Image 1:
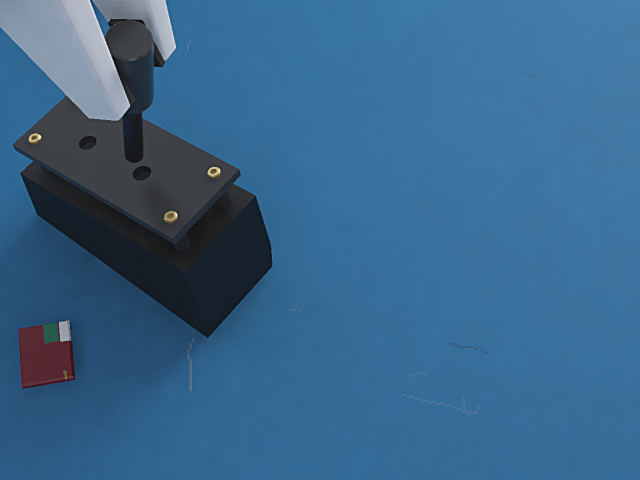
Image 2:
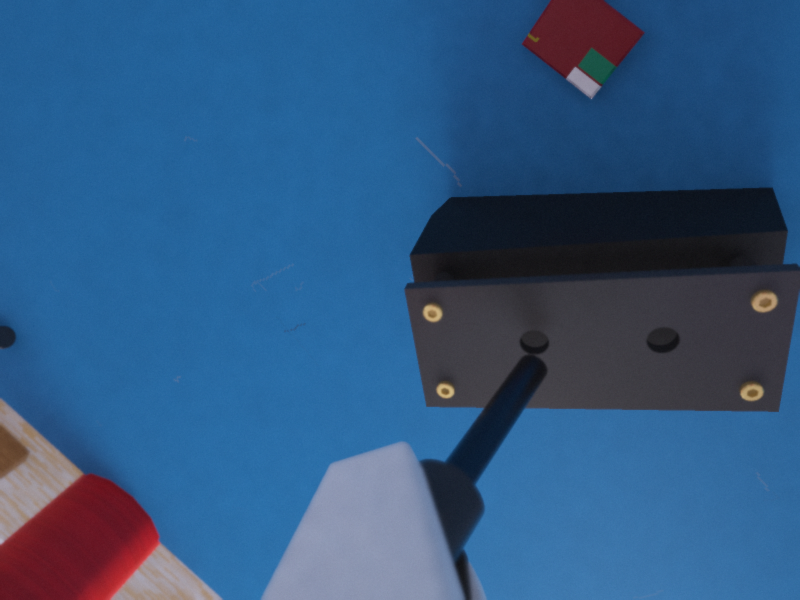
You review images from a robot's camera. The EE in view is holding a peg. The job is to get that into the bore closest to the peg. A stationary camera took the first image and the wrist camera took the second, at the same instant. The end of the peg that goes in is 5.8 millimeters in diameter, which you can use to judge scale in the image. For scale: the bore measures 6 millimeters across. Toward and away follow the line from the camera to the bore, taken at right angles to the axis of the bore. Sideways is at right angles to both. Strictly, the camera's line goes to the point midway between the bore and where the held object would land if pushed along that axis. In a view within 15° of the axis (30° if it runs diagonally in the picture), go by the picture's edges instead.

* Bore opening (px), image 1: (141, 173)
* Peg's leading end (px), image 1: (134, 154)
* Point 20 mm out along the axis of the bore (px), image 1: (123, 130)
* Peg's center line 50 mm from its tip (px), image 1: (130, 63)
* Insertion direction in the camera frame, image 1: [0.15, 0.59, 0.79]
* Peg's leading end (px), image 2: (533, 367)
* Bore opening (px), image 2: (534, 342)
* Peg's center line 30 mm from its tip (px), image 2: (460, 471)
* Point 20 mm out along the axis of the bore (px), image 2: (530, 403)
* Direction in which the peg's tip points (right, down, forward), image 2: [0.53, -0.46, 0.71]
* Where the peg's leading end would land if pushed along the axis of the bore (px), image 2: (534, 343)
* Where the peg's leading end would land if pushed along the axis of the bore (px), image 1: (141, 172)

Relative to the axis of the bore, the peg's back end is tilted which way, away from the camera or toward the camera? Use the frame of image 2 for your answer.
Away

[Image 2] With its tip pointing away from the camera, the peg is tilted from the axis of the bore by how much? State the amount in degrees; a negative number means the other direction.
-2

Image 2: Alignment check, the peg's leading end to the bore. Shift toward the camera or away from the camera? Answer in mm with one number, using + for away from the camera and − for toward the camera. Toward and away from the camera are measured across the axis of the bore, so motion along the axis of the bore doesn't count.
-0.1

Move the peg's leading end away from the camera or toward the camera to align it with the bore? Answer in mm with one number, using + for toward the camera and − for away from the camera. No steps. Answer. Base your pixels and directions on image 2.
0.1

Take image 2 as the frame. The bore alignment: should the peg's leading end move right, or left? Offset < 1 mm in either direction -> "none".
none

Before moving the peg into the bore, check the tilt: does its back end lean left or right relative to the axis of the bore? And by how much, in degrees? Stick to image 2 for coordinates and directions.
Left, 20°

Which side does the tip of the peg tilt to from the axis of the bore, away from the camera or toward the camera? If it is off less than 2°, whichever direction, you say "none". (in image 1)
Away
